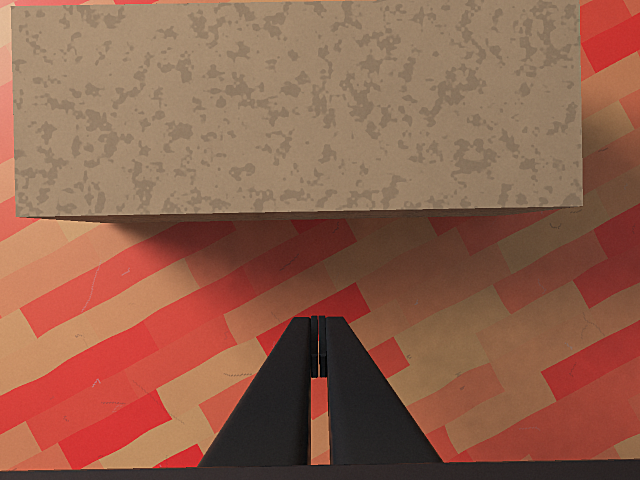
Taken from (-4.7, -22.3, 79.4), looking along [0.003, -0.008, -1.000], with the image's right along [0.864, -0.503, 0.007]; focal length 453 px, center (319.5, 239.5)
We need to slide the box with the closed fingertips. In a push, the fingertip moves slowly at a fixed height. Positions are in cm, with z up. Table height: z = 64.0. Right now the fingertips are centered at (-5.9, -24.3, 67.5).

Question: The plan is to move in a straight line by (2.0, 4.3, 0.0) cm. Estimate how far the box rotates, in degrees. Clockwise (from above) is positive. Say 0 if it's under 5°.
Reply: 0
